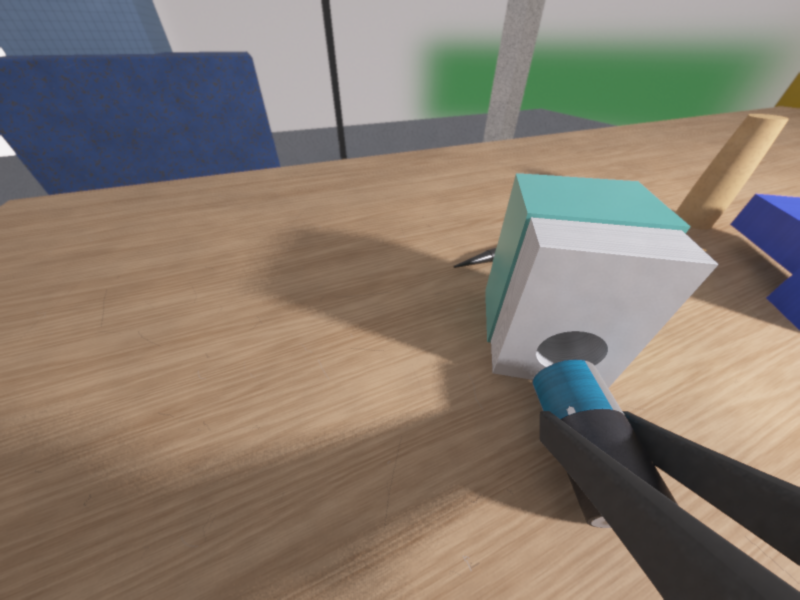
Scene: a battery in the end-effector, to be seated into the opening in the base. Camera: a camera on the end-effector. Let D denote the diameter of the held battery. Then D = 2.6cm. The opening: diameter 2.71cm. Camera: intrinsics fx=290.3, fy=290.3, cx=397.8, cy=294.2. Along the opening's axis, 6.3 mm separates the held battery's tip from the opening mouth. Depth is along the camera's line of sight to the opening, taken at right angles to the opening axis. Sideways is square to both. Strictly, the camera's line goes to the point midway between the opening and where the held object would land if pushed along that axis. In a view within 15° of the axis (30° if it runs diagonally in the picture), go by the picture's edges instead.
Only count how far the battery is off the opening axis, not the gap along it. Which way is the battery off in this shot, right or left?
It's off to the left.
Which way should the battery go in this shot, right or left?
It should go right.
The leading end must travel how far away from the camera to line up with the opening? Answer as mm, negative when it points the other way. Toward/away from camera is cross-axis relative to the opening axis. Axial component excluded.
-7.7
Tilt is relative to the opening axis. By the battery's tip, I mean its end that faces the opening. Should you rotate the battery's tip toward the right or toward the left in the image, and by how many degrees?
Toward the right, 10.0°
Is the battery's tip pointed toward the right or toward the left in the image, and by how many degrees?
Toward the left, 10.0°
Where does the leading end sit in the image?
(563,377)
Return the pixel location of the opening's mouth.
(570,352)
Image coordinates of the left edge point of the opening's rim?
(536,357)
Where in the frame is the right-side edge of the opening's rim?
(607,347)
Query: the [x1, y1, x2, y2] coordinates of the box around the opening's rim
[536, 331, 608, 371]
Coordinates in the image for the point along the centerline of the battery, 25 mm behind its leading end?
(592,436)
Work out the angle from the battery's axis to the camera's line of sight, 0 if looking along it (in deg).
61.6 degrees
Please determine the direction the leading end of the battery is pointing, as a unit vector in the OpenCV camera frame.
[0.00, -0.66, 0.75]
